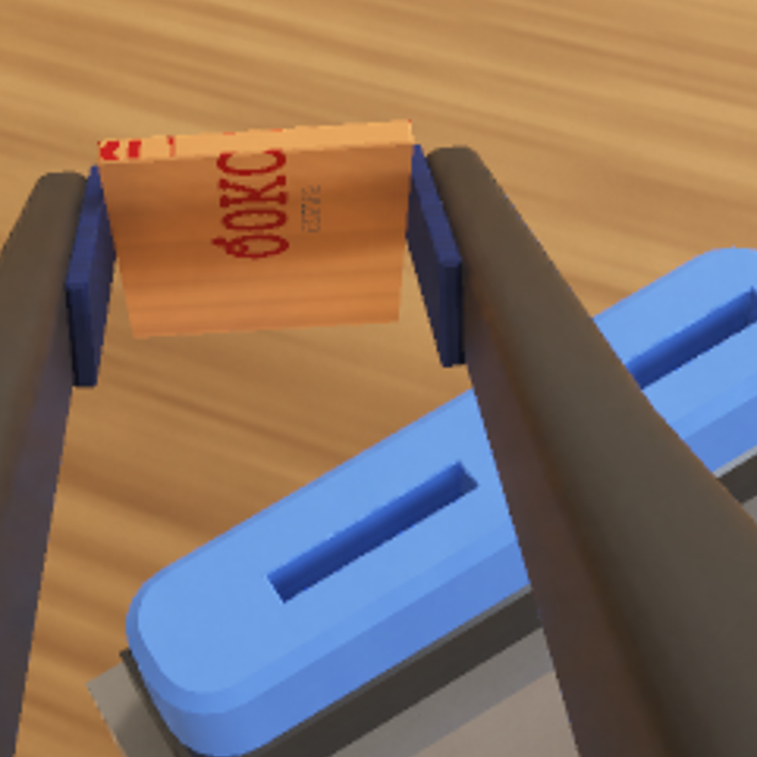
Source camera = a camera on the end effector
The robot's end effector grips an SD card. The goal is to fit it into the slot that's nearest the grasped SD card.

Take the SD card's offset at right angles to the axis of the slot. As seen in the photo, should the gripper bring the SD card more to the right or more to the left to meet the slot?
It should bring it more to the right.
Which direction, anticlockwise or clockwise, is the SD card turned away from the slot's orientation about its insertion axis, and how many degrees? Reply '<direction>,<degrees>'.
clockwise,28
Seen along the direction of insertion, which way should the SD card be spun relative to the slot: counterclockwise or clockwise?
It should be spun counterclockwise.
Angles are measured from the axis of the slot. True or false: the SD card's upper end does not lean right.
false
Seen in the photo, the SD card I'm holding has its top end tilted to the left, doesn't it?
No
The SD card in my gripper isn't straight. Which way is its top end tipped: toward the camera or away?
Toward the camera.
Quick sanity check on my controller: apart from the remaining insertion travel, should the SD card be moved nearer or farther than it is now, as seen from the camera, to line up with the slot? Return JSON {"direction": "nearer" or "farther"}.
{"direction": "farther"}
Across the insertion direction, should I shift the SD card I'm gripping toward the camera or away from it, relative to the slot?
I should shift it away from the camera.
